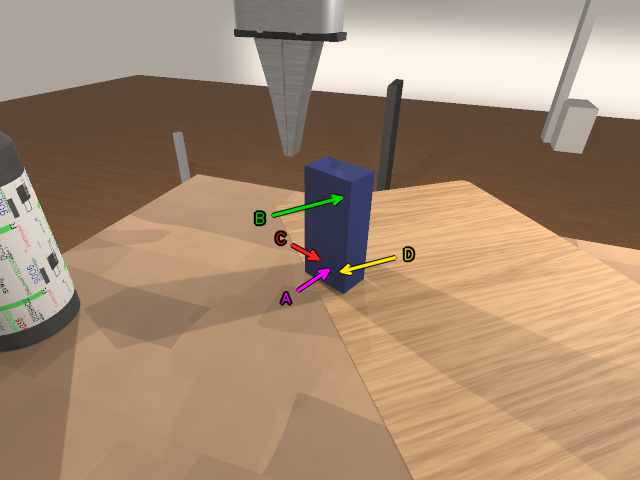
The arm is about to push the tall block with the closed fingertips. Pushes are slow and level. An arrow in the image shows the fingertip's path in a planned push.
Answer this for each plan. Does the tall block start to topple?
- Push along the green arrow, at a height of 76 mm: Yes.
